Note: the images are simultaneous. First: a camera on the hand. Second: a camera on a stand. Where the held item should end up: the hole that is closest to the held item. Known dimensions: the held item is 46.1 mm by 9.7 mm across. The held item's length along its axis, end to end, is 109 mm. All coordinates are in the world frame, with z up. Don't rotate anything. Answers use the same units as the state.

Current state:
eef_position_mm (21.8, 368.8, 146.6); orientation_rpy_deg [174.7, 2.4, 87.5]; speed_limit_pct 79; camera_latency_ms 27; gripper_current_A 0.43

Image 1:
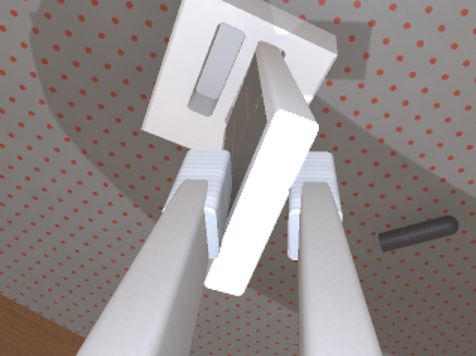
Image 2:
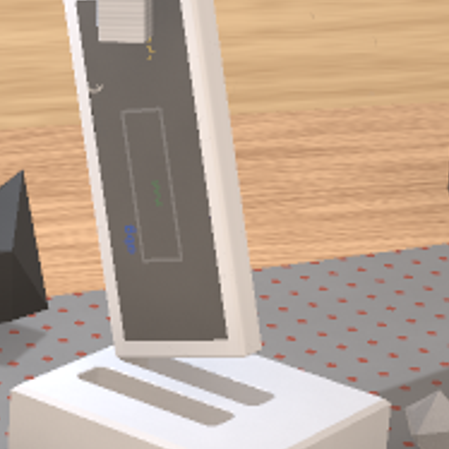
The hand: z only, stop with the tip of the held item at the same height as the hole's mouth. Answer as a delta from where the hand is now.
(0.0, 0.0, -6.6)

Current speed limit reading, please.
79%

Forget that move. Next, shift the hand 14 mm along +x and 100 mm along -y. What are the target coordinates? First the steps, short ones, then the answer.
Now at (21.8, 368.8, 146.6)
Move by (14.0, -100.0, 0.0)
x: 21.8 + 14.0 = 35.8
y: 368.8 - 100.0 = 268.8
z: 146.6 + 0.0 = 146.6
=> (35.8, 268.8, 146.6)
